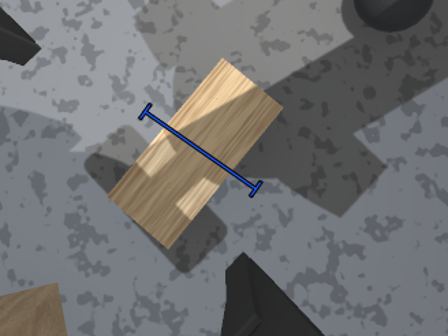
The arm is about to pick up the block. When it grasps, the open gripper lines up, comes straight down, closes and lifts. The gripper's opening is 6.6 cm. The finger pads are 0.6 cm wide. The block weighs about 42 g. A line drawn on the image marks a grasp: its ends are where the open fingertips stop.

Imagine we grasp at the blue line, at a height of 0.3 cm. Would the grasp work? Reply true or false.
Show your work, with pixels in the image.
Open fingertips: [145, 111] and [255, 189]
Way in: clear.
The fingers overlap it by 2.3 cm from their tips.
Width at the pads: 3.4 cm
Once gripped, the pads press on it about 5° from head-on.
Weight: about 42 g
Center of mass: [197, 150], 0.0 cm horizontally from the middle of where it's gripped
The pads can hold that.
Answer: true
